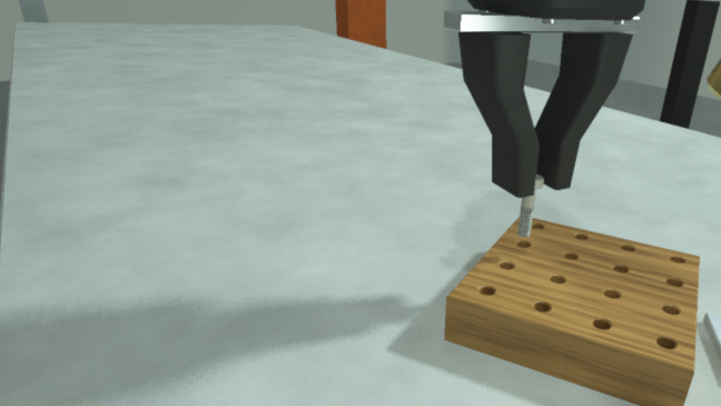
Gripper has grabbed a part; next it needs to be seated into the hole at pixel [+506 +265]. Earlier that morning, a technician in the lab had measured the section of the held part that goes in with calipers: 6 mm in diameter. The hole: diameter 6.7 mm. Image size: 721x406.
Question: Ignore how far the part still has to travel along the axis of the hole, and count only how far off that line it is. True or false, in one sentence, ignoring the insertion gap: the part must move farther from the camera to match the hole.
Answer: False, it must not move farther from the camera.
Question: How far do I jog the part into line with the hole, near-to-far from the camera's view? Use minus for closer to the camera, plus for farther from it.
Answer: -10.1 mm
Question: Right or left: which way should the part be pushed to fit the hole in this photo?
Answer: It should be pushed to the left.
